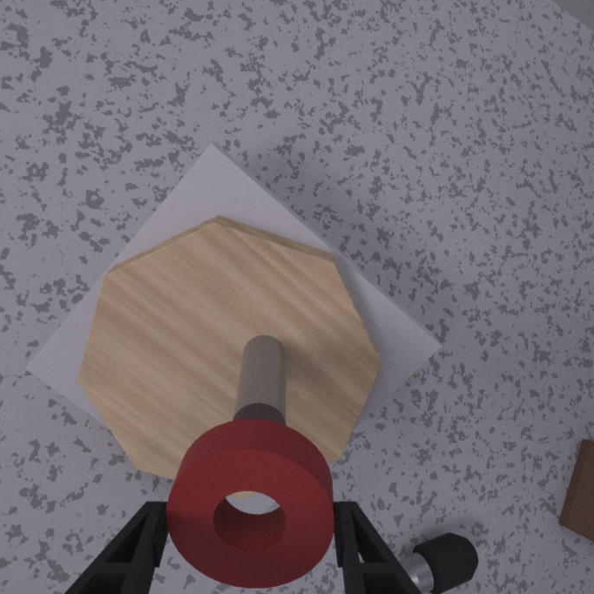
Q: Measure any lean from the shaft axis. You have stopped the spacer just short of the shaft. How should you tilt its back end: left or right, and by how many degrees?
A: Right, 3.1°
